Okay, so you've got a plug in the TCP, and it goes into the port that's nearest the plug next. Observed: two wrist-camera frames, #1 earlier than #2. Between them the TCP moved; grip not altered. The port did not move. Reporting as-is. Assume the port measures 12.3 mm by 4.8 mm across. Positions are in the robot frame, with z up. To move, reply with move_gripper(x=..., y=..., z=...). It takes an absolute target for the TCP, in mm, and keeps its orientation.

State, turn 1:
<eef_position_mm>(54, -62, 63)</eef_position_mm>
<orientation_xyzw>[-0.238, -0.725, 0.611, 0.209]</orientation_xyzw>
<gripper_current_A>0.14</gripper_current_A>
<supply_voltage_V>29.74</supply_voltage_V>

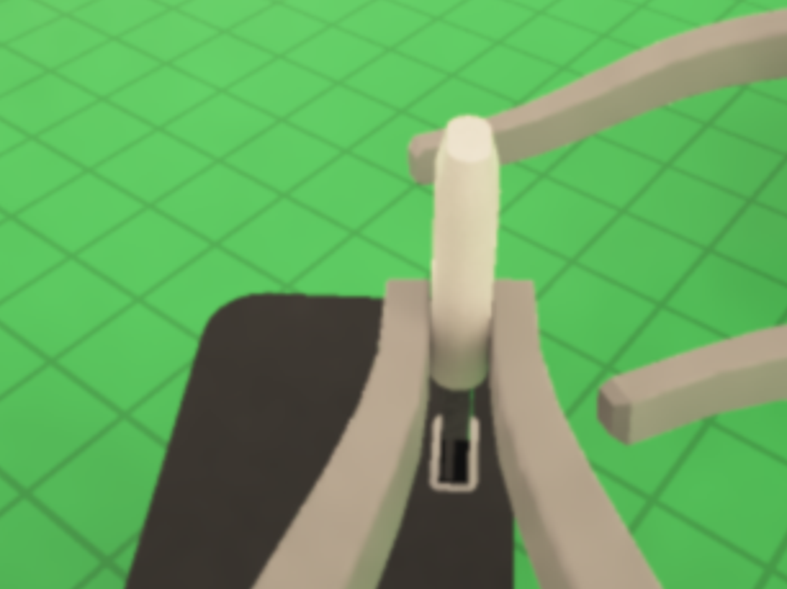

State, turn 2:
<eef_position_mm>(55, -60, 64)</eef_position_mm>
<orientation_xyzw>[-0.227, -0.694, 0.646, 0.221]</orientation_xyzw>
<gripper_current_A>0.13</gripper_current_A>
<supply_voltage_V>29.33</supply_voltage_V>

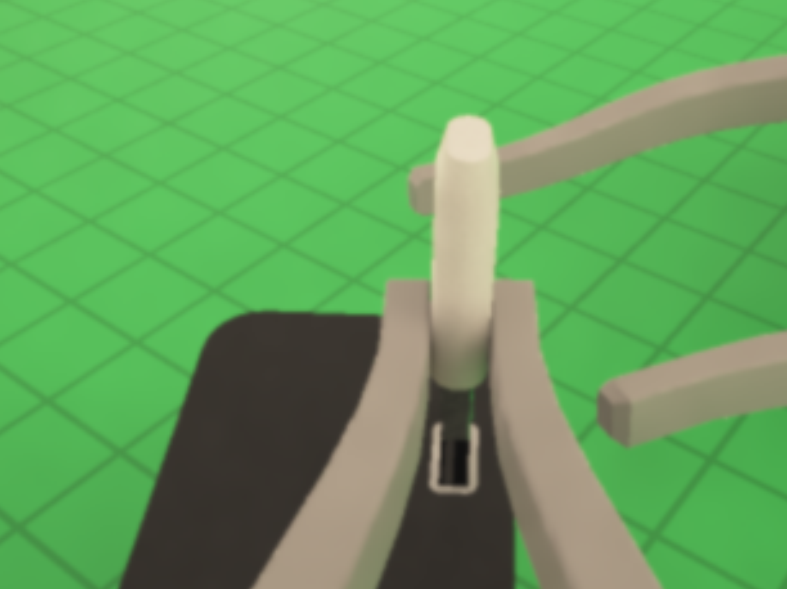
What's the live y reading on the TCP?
-60 mm
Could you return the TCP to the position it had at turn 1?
move_gripper(x=54, y=-62, z=63)
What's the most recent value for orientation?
[-0.227, -0.694, 0.646, 0.221]
